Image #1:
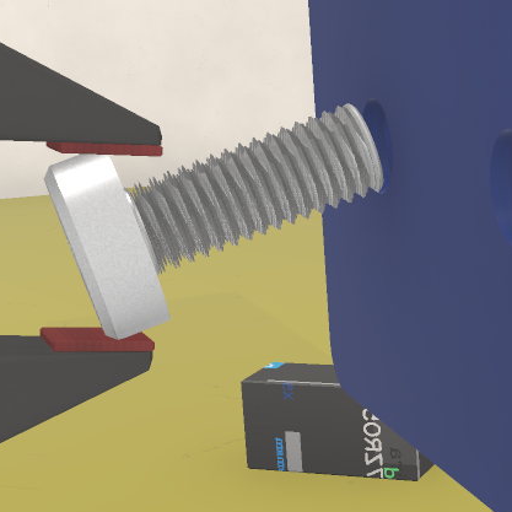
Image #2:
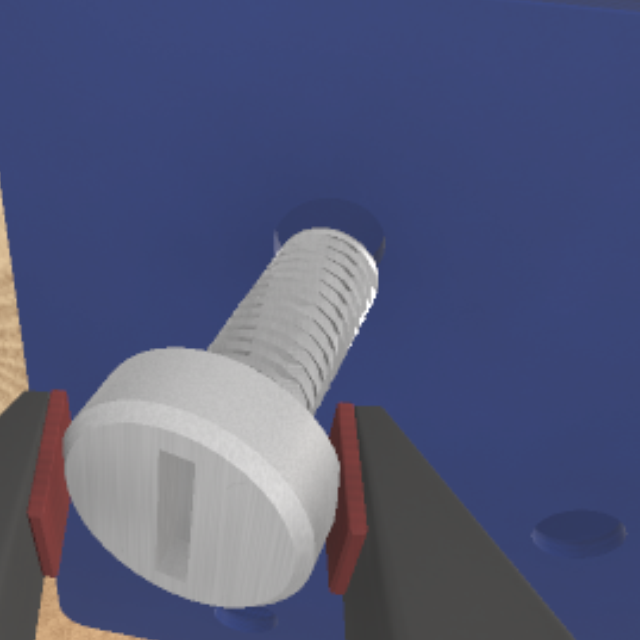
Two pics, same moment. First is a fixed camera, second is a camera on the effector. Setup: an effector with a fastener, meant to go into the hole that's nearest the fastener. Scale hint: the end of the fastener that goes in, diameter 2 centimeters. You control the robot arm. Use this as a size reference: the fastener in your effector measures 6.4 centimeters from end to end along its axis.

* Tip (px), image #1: (365, 145)
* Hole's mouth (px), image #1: (376, 146)
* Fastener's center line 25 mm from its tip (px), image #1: (254, 188)
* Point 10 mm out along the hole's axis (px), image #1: (331, 150)
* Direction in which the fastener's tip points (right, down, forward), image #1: [0.92, -0.36, 0.15]
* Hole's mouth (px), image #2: (328, 245)
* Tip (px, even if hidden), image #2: (327, 273)
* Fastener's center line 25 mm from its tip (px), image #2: (278, 351)
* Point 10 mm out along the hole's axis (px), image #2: (324, 279)
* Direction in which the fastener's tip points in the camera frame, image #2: [0.46, -0.62, 0.64]
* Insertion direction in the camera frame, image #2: [0.21, -0.73, 0.65]
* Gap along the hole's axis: 3 mm
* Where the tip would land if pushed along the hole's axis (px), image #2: (328, 261)
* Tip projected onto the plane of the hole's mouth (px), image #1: (381, 144)

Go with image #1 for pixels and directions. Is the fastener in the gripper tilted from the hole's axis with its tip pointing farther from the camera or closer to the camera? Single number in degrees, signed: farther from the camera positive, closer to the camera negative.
-6

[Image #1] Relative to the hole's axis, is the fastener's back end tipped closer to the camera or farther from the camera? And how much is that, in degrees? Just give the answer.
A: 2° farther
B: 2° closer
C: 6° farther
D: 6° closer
C

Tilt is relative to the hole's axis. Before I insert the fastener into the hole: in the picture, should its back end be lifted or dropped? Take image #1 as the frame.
Lifted

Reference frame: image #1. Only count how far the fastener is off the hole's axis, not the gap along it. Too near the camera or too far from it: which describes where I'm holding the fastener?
Too near the camera.

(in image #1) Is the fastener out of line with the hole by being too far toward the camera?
Yes

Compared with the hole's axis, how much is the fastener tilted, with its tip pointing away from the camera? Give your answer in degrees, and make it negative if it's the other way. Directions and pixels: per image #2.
5

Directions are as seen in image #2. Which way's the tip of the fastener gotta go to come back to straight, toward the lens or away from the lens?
Toward
